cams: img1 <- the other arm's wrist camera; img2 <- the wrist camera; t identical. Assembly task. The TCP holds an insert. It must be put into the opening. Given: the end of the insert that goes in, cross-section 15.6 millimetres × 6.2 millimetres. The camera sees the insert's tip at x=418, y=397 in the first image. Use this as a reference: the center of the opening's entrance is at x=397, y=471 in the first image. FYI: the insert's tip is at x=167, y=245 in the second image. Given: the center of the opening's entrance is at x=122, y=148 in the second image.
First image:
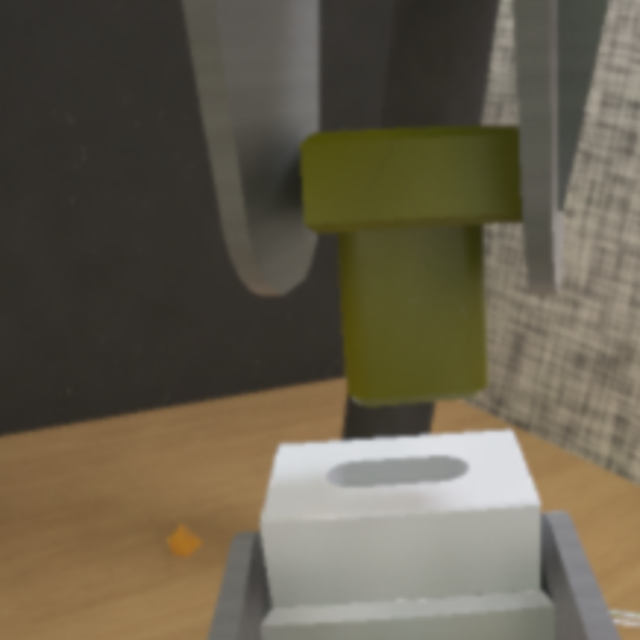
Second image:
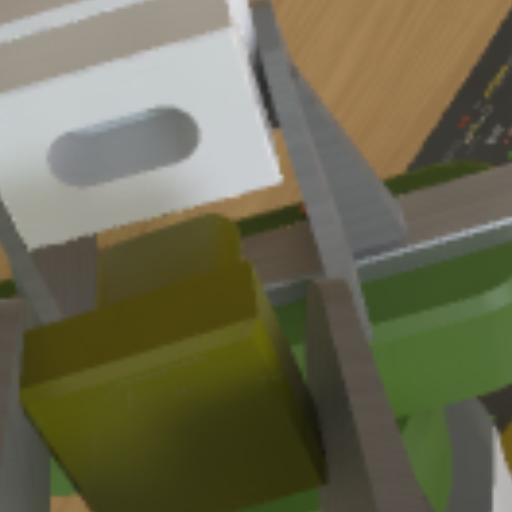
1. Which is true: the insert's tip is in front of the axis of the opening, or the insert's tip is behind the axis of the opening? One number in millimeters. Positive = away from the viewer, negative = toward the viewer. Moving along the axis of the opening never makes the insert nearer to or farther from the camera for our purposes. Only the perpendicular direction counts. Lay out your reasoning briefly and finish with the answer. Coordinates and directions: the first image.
The first image: leading end at x=418, y=397, opening at x=397, y=471
The second image: leading end at x=167, y=245, opening at x=122, y=148
Let g be the gap along the axis, d the offset away from the first image's camera, and s the offset to the right in the first image
s ≈ 2.9 mm
In the first image it looks 7.9 mm out along the axis: 0.91 g + 0.41 d - 0.01 s = 7.9
In the second image it looks 10.4 mm out along the axis: 0.58 g - 0.78 d - 0.23 s = 10.4
Solving: g = 11.3 mm, d = -5.8 mm
Answer: -5.8

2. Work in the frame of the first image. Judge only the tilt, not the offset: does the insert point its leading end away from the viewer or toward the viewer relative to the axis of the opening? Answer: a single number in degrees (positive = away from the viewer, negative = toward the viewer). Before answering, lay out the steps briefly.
If it were straight, the insert would be seen about 70° from end-on
It's seen about 73° from end-on
Its rear end leans 73 - 70 = 3° away from the viewer, so its leading end points toward the viewer
Answer: -3

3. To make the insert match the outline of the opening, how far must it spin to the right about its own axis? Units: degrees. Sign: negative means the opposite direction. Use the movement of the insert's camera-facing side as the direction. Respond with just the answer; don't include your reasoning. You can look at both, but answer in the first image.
-4

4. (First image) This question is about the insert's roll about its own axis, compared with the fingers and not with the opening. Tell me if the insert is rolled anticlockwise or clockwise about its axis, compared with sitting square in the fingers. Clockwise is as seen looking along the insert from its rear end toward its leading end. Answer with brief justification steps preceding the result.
Across its leading end, its midline runs from x=357, y=401 to x=478, y=392
Square in the fingers, that would run from x=360, y=396 to x=478, y=398
So it's rolled about 18° anticlockwise
Answer: anticlockwise
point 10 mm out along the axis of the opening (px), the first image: x=392, y=392
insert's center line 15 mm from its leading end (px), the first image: x=412, y=261
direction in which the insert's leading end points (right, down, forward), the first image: [0.04, 0.96, 0.28]
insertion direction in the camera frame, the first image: [0.04, 0.95, 0.32]
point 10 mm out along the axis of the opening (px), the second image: x=124, y=204
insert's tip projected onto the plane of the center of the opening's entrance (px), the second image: x=163, y=181
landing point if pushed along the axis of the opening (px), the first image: x=423, y=490
